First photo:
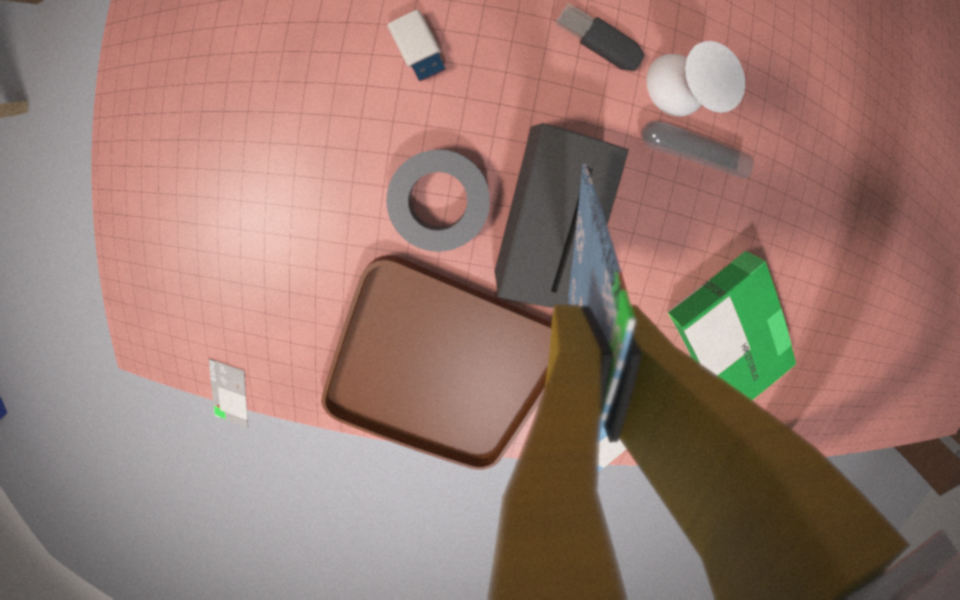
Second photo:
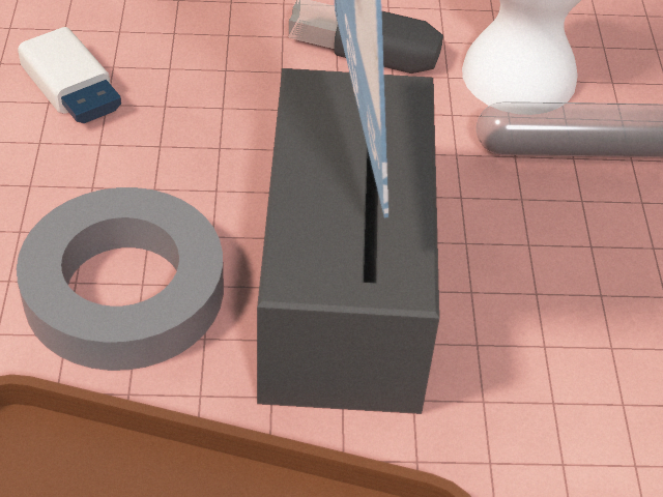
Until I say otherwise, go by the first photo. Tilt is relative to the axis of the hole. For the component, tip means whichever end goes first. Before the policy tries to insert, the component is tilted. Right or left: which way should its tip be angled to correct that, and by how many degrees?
Left, 8.6 degrees

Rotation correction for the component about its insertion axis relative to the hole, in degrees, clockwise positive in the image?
+13.0

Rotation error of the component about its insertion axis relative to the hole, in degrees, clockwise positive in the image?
-13.0

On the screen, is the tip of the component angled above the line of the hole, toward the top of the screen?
Yes

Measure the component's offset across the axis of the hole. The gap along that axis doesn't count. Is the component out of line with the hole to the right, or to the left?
left

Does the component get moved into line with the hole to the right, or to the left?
right

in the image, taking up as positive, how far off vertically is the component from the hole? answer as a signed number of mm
+3.9 mm
